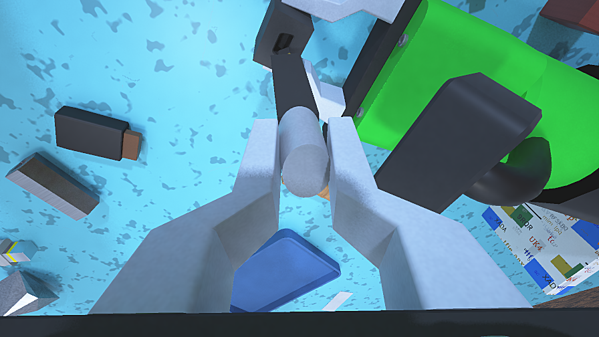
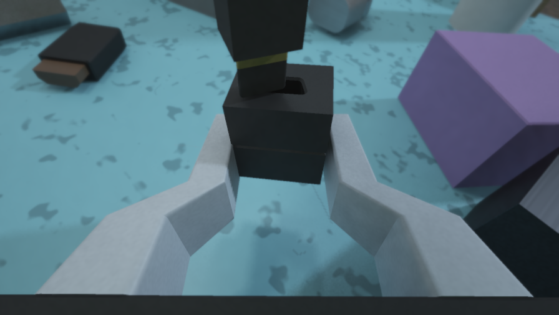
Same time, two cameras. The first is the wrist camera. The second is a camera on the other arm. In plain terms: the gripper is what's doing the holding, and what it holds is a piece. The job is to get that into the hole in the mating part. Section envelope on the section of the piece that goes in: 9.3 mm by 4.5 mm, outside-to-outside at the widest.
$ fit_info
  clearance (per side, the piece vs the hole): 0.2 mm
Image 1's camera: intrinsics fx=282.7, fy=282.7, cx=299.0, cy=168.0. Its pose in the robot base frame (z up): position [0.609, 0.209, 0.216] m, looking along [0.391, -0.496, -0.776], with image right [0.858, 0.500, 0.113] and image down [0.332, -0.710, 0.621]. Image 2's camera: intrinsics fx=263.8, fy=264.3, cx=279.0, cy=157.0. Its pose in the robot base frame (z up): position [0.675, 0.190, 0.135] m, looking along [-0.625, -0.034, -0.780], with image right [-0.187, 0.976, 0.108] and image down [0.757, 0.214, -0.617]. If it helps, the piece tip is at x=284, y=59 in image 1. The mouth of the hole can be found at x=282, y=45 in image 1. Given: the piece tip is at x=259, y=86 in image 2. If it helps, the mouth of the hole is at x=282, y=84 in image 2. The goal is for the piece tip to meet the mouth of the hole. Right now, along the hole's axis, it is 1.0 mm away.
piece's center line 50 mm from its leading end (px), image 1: x=299, y=134
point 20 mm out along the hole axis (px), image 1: x=283, y=70
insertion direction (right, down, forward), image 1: [-0.06, -0.71, 0.70]
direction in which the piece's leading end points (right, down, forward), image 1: [-0.12, -0.68, 0.73]
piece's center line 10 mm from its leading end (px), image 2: x=258, y=38
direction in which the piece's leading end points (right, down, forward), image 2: [-0.04, 0.60, 0.80]
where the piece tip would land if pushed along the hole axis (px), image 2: x=260, y=90
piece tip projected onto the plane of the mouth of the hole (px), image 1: x=284, y=58

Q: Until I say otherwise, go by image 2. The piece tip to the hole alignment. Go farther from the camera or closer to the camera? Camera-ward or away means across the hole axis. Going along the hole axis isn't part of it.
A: farther

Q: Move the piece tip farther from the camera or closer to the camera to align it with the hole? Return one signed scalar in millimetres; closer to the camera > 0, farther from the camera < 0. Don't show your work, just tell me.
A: -2

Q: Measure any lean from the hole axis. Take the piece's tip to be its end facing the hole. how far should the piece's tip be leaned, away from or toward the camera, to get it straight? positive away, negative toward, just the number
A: -3°

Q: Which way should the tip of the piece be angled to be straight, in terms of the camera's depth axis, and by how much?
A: Toward the camera, 3°

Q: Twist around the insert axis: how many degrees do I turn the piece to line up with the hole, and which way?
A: 29°, clockwise

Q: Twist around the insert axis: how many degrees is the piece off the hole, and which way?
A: 29°, counterclockwise

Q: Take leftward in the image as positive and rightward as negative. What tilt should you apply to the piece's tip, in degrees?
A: -3°

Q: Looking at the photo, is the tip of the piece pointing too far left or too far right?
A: It's pointing too far left.

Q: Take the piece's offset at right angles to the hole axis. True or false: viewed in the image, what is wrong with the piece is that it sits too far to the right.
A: False

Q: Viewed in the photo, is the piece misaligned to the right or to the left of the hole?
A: Left

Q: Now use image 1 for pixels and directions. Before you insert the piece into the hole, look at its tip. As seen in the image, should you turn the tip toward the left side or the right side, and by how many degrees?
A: The right side, 4 degrees

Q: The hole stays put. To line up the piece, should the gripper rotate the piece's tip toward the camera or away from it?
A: Rotate the tip 2° toward the camera.

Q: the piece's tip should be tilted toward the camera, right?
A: yes
